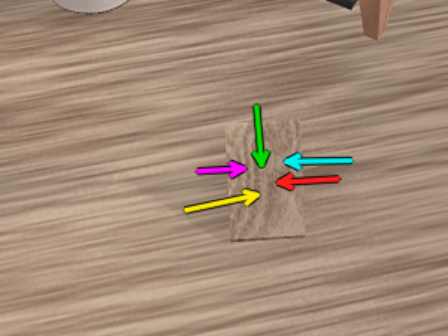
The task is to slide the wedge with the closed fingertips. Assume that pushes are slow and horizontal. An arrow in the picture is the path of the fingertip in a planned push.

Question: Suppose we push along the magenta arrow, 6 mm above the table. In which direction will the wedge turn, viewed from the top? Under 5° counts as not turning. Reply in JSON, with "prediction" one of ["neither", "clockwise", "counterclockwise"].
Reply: {"prediction": "clockwise"}
